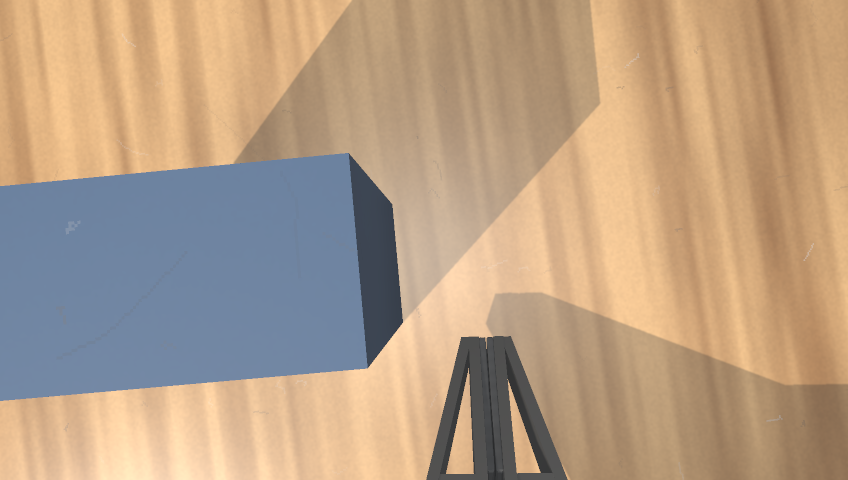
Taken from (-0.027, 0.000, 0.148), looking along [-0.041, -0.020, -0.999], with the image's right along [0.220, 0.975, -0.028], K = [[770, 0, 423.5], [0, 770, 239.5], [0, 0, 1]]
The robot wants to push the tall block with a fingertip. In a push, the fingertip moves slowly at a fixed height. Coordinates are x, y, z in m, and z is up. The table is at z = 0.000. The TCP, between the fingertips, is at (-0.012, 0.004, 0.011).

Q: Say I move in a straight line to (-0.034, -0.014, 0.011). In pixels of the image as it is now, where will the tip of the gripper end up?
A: (359, 247)

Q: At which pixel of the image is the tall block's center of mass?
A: (252, 274)

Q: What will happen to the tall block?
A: It slides, and turns counterclockwise by about 10° (seen from above).

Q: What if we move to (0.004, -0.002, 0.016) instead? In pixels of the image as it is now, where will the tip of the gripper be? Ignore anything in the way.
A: (473, 448)

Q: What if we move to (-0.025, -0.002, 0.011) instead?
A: (437, 279)
